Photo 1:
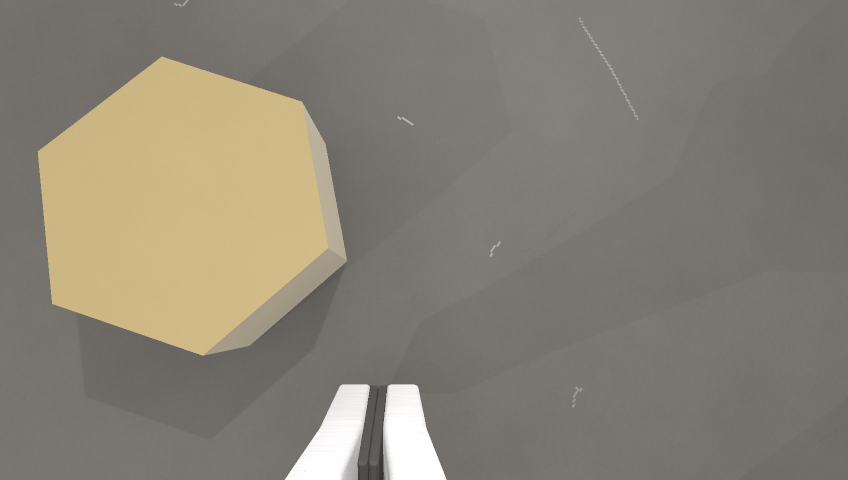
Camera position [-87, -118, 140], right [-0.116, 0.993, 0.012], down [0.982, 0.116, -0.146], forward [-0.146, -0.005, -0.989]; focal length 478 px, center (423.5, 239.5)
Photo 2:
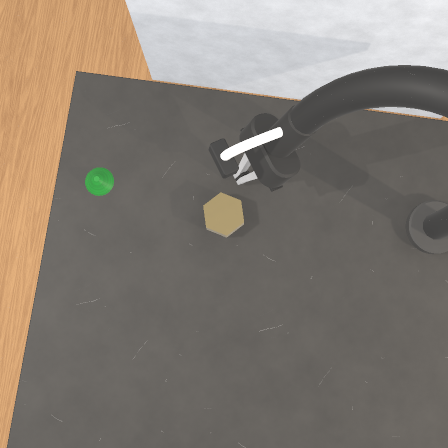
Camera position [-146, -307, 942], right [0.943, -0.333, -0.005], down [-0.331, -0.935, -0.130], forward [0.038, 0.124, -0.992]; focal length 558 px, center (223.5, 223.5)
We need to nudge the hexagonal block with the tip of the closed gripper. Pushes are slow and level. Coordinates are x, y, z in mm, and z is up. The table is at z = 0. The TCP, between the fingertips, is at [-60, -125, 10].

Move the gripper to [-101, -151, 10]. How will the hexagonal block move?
It slides, and turns counterclockwise by about 15° (seen from above).

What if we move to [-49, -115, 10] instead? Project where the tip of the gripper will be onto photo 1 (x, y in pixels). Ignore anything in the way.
[411, 456]
